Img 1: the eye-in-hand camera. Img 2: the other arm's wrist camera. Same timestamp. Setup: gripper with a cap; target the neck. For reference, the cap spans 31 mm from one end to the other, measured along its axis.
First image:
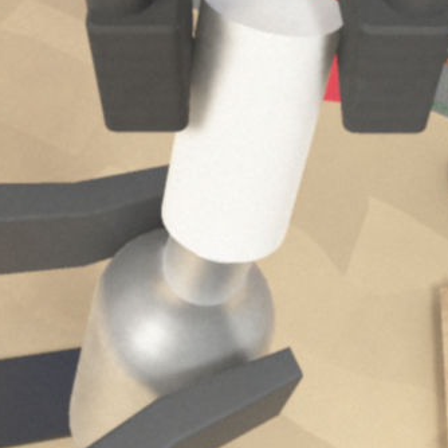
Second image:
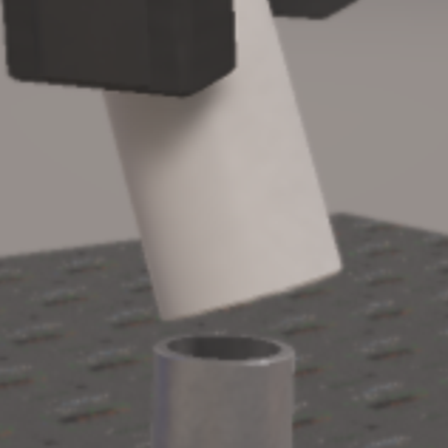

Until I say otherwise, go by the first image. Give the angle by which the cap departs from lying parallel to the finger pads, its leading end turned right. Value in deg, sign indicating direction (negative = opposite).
-10.5

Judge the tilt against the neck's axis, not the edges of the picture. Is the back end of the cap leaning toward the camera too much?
No

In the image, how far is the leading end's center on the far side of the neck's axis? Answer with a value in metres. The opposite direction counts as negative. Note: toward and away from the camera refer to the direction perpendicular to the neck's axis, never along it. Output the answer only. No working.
-0.003

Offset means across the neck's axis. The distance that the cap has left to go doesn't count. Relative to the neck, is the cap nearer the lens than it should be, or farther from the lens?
Nearer

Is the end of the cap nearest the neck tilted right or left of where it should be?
right
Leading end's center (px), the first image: [223, 220]
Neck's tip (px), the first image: [221, 220]
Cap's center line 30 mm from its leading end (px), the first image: [272, 8]
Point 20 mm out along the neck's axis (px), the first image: [257, 131]
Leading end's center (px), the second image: [252, 295]
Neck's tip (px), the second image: [224, 347]
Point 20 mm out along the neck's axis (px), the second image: [232, 112]
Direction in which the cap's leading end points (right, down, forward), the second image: [0.26, 0.95, -0.15]
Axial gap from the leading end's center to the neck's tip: 0.005 m
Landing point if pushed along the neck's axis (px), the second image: [250, 352]
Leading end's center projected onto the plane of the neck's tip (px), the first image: [216, 239]
